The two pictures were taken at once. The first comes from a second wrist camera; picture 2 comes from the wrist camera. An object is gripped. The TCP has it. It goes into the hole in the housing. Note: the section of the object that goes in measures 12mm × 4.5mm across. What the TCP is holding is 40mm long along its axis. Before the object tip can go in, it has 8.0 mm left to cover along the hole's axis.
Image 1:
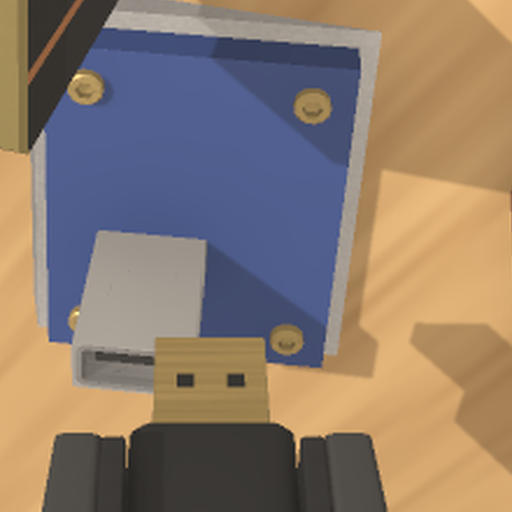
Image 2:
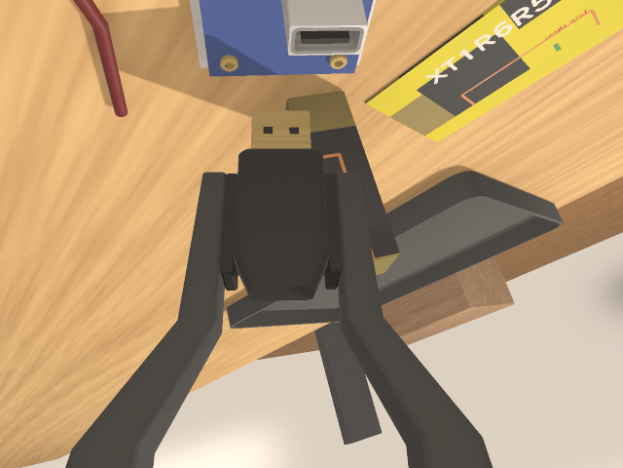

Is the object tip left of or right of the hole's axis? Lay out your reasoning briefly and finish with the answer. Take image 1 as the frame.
Tip at [209, 348], hole at [132, 370]
Gap along the axis ≈ 8.0 mm
Pushed straight in, it lands at [214, 296]
Its miss has a component of 71.3 px right
Scale that way ≈ 8.37 px/mm
Offset = 71.3 / 8.37 = 8.5 mm
Answer: Right
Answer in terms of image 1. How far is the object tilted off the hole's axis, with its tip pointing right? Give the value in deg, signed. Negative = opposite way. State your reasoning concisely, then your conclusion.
Tip at [209, 348]
10 mm back along its center line: [211, 430]
If it were straight, that would be at [202, 422]
The difference has a component of 9.3 px right
At about 9.72 px/mm, that's 9.3 / 9.72 = 1.0 mm
Its rear end leans asin(1.0 / 10) = 6° that way, so its tip points left
Answer: -6
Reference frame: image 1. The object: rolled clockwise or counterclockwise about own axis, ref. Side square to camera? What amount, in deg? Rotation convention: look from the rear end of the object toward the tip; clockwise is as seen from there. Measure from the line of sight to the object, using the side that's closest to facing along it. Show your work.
Across its tip, its midline runs from [155, 348] to [263, 348]
Square to the camera, that would run from [155, 349] to [263, 348]
So it's rolled about 1° clockwise
Answer: Clockwise, 1°
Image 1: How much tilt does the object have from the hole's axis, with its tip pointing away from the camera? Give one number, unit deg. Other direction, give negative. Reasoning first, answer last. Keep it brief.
If it were straight, the object would be seen about 46° from end-on
It's seen about 52° from end-on
Its rear end leans 52 - 46 = 6° away from the camera, so its tip points toward the camera
Answer: -6
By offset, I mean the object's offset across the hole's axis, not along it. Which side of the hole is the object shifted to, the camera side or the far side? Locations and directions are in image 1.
The camera side, 13.6 mm.
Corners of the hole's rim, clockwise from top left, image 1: [81, 349], [185, 359], [183, 390], [81, 380]
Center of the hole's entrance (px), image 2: [327, 40]
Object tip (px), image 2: [281, 116]
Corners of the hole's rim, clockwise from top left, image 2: [295, 30], [361, 30], [356, 50], [294, 51]
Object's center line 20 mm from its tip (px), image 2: [281, 195]
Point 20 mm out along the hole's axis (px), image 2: [340, 125]
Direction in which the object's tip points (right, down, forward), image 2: [-0.03, -0.87, 0.48]
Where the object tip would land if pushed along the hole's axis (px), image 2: [277, 86]
